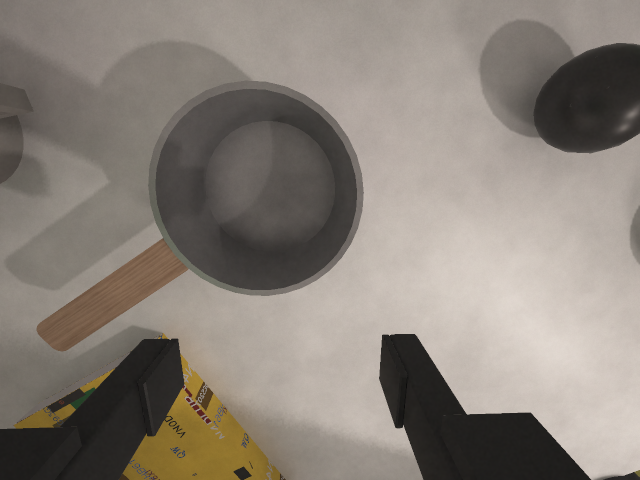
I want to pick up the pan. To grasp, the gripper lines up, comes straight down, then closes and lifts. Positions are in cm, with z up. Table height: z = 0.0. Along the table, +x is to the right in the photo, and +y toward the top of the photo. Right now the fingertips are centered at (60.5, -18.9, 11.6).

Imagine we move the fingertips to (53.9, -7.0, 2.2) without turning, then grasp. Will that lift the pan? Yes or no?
No

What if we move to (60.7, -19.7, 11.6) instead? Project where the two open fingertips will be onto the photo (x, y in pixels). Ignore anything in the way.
(190, 378) and (384, 374)

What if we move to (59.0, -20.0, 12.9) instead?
(124, 417) and (347, 411)

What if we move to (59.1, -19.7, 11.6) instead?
(148, 382) and (344, 377)

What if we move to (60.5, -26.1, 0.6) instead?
(251, 348) and (342, 346)

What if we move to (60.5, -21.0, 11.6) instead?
(188, 407) and (377, 402)

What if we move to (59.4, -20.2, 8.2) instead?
(191, 338) and (340, 335)

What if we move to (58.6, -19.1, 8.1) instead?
(173, 317) and (325, 315)

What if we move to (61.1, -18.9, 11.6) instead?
(198, 360) and (395, 356)
